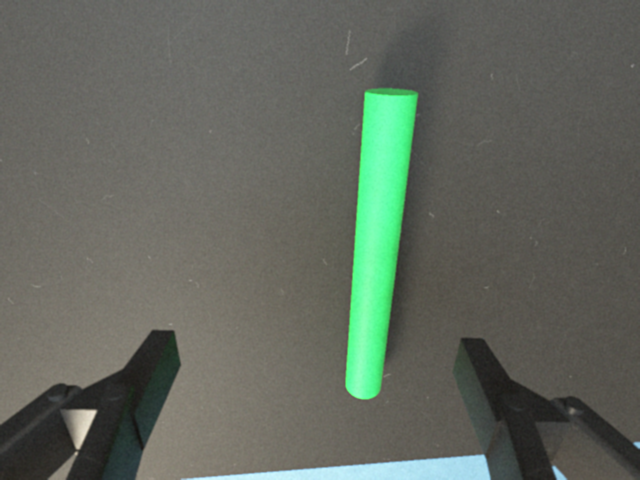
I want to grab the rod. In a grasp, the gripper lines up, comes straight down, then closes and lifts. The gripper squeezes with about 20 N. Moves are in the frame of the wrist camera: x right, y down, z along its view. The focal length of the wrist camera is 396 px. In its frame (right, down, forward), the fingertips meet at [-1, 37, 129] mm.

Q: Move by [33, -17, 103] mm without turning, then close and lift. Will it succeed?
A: No
